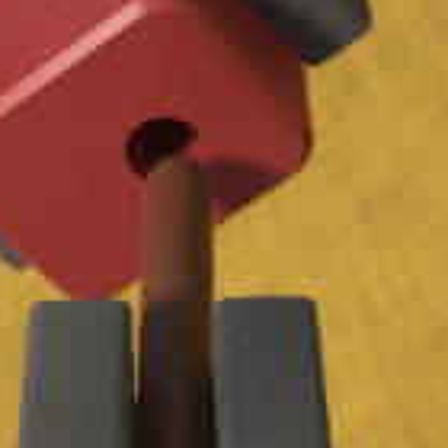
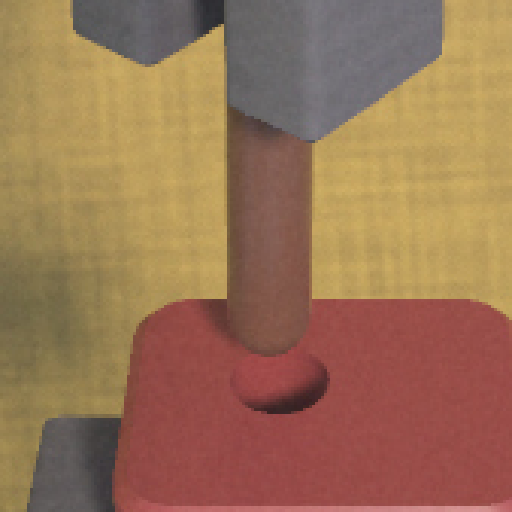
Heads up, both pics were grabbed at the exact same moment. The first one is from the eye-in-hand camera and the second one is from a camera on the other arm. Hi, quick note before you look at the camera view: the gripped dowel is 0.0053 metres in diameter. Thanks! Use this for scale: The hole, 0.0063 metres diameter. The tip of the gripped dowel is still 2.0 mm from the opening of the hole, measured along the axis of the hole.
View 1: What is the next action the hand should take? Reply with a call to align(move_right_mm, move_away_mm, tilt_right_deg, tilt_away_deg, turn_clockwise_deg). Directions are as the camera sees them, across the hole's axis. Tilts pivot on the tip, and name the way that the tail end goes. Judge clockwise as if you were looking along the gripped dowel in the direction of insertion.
align(-1.1, -0.3, 1, 0, 0)
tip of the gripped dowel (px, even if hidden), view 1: (179, 169)
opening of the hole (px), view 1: (164, 150)
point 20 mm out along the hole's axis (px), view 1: (165, 327)
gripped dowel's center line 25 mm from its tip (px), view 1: (175, 404)
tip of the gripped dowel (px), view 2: (269, 345)
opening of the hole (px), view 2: (280, 380)
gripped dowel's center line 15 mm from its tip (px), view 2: (269, 149)
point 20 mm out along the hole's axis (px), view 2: (276, 114)
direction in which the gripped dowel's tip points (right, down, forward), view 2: [-0.02, 0.90, 0.43]
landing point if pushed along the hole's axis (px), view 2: (269, 370)
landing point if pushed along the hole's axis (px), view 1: (179, 153)
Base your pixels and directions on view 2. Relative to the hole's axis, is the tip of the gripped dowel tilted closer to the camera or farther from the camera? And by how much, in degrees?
farther, 0.8°
